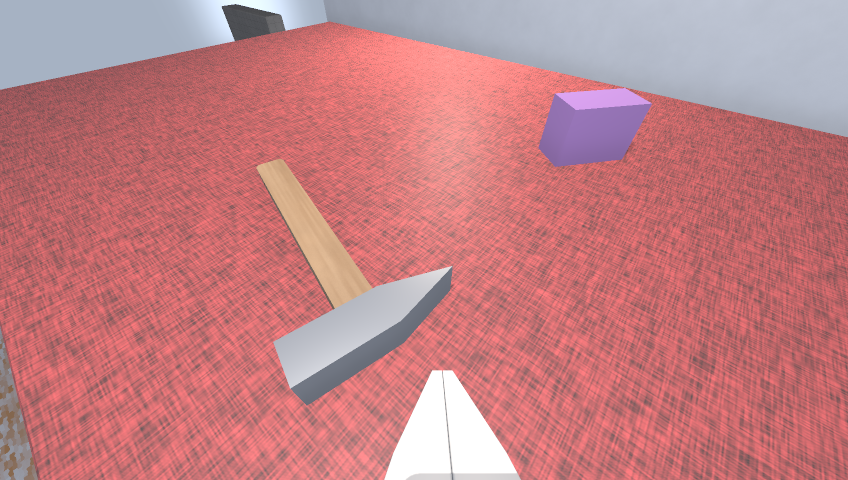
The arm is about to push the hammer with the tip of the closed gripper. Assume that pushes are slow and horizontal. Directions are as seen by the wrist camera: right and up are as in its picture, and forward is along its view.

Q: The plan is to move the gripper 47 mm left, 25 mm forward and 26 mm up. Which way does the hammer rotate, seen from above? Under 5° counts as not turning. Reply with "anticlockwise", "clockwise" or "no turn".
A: no turn

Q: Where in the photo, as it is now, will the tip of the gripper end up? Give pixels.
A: (365, 319)

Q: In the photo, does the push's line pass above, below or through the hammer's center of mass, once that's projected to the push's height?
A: Through it

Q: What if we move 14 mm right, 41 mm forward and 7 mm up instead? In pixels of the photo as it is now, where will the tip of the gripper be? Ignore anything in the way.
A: (458, 340)

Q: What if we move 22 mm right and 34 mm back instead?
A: (496, 416)
